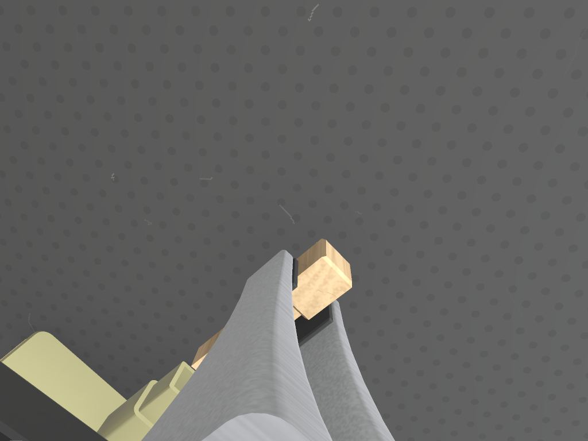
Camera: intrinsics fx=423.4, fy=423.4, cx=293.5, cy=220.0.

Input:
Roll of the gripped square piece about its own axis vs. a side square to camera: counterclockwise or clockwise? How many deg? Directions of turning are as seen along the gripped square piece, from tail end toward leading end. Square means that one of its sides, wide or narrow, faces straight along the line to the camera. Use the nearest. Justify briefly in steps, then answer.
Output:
Across its leading end, its midline runs from [195, 358] to [213, 373]
Square to the camera, that would run from [197, 355] to [211, 376]
So it's rolled about 22° counterclockwise
Answer: 22 deg counterclockwise
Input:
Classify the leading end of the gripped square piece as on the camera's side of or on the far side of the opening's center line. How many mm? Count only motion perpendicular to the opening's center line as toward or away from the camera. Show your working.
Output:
Leading end at [204, 365], opening at [190, 385]
Gap along the axis ≈ 13.2 mm
Pushed straight in, it lands at [180, 384]
Its miss has a component of 7.2 px towards the camera
Scale that way ≈ 1.89 px/mm
Offset = 7.2 / 1.89 = 3.8 mm
Answer: 3.8 mm to the camera's side
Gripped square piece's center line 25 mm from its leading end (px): [252, 328]
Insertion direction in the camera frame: [-0.73, 0.62, 0.29]
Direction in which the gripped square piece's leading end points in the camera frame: [-0.73, 0.62, 0.29]
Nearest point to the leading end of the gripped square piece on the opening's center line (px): [213, 367]
